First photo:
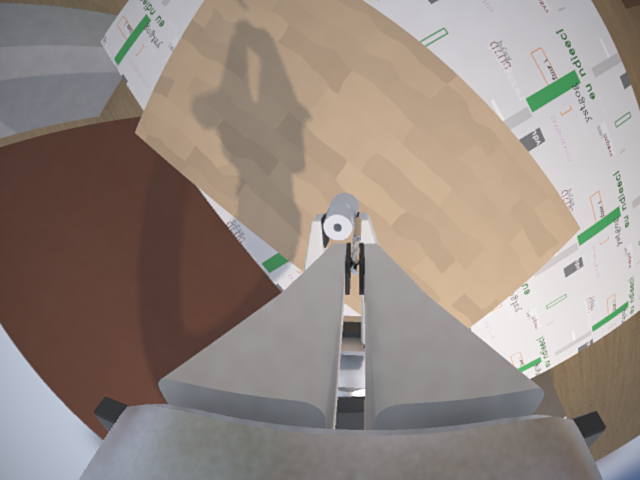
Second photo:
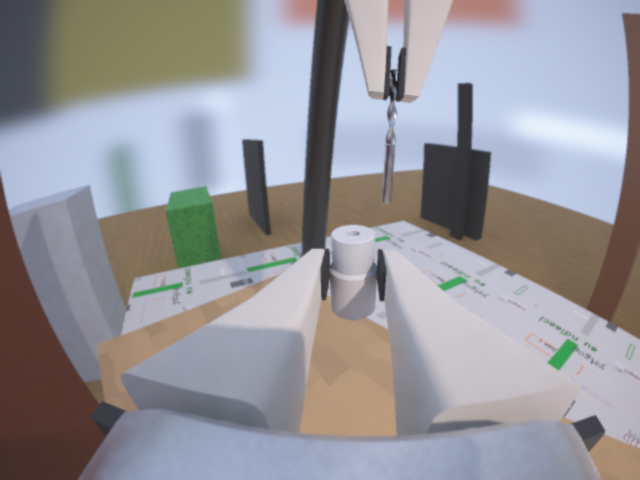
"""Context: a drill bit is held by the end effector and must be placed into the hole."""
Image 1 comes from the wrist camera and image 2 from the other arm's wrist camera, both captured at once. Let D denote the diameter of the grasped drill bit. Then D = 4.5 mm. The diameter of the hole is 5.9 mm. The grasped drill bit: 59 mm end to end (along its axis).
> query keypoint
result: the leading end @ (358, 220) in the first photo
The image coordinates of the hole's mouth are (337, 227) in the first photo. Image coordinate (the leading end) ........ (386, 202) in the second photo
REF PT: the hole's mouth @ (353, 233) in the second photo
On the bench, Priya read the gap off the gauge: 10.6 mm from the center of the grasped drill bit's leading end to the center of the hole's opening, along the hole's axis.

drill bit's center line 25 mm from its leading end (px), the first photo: (356, 238)
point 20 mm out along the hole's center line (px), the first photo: (332, 241)
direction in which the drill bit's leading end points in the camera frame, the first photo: [0.12, -0.43, 0.89]
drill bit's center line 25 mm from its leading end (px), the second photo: (390, 147)
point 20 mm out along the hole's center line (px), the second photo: (352, 188)
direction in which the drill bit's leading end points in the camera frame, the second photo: [-0.02, 0.91, 0.40]
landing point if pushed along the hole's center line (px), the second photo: (385, 224)
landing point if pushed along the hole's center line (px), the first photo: (359, 213)
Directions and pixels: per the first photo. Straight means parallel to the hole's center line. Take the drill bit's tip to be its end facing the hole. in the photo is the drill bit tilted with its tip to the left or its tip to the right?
left
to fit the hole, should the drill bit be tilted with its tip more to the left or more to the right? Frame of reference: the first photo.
right
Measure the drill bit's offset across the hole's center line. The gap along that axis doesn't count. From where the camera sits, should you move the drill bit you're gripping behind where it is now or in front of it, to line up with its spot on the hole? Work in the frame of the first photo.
Behind
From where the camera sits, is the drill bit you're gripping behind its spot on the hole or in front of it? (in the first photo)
In front
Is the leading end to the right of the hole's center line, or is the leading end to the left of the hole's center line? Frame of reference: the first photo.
right
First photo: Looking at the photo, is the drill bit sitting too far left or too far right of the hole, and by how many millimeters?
Too far right, 11 mm
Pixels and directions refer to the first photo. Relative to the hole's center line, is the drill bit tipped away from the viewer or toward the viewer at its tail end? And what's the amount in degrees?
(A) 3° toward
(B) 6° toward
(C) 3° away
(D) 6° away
A
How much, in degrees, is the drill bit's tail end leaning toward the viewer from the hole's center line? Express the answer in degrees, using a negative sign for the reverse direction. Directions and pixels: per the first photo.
+3
